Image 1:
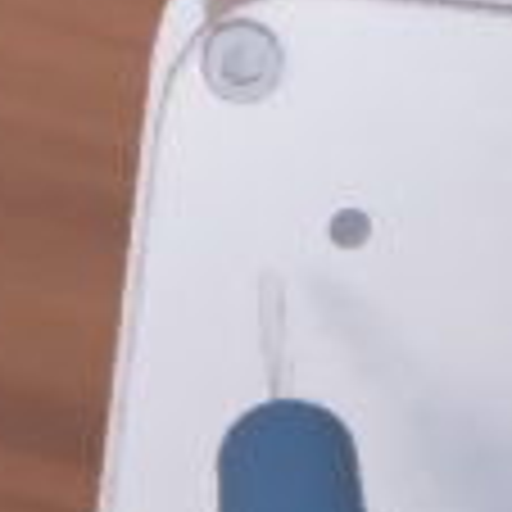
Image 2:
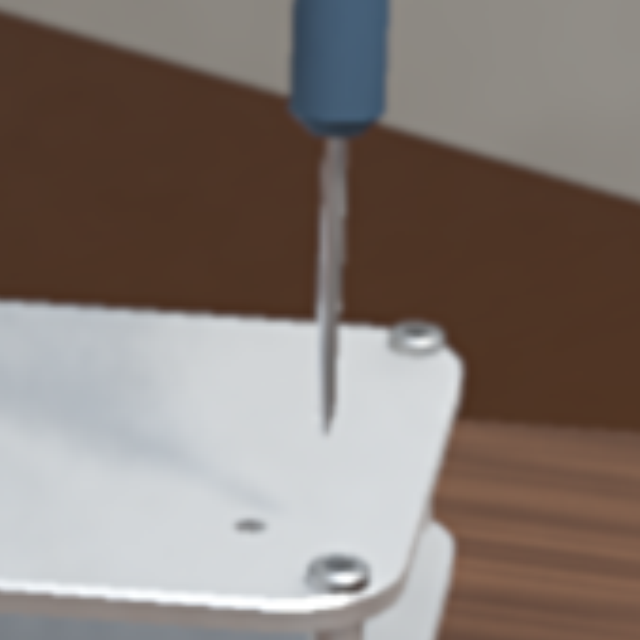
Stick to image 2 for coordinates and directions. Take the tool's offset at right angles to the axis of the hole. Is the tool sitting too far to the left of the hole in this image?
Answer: No
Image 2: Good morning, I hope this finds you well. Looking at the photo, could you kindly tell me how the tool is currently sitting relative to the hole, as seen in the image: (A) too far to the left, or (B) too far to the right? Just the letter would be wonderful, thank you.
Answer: B
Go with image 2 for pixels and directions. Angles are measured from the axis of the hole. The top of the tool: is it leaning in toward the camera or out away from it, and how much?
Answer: Out away from the camera, 4 degrees
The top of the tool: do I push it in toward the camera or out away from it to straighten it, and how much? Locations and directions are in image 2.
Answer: In toward the camera, 4 degrees
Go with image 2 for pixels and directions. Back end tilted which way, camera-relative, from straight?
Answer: Away from the camera.
